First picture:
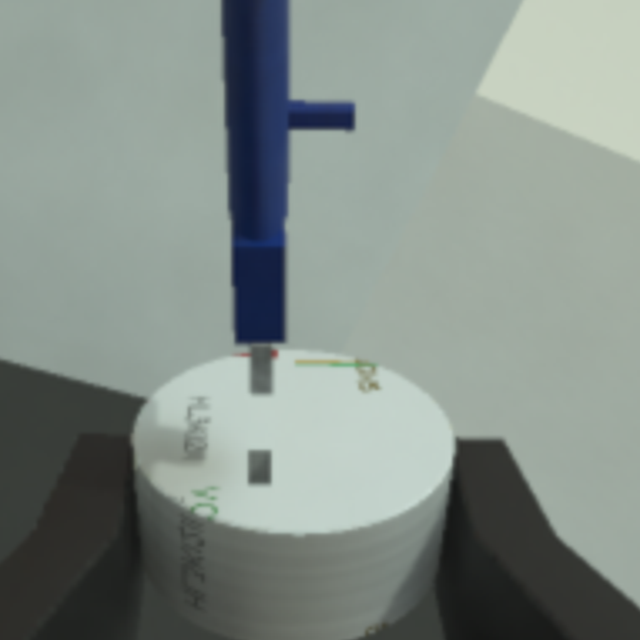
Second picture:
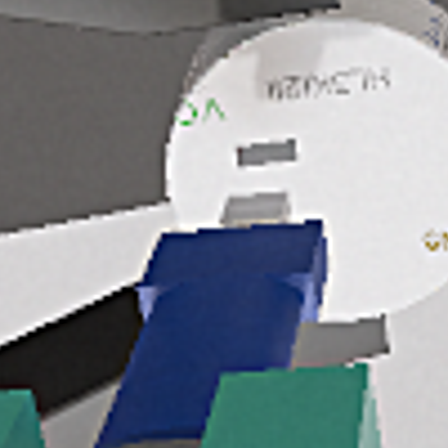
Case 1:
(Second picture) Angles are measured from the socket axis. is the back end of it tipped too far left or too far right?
left
